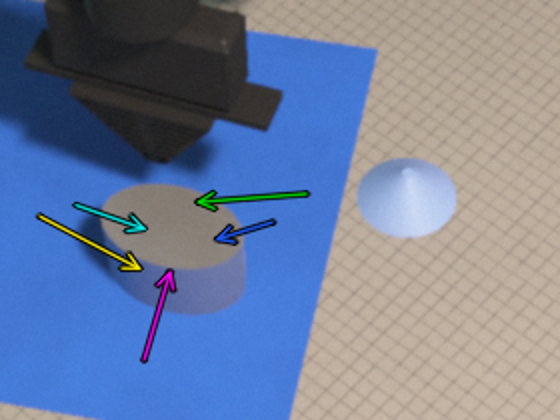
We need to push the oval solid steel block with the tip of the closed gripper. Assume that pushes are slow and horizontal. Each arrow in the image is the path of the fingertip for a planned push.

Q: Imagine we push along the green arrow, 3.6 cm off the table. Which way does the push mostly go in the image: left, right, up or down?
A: left

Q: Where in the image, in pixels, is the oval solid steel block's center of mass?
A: (174, 249)

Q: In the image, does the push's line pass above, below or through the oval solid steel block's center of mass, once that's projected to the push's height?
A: Above it

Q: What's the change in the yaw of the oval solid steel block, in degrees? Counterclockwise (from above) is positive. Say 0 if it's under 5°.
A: 16
